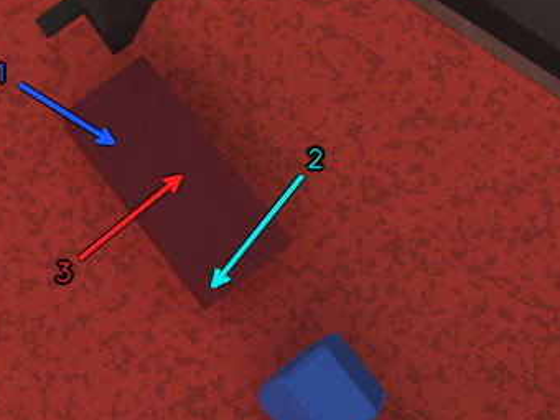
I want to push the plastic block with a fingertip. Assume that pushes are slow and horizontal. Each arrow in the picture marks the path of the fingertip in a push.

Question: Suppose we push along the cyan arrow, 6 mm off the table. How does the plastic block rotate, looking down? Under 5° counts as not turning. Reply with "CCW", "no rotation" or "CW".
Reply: CW
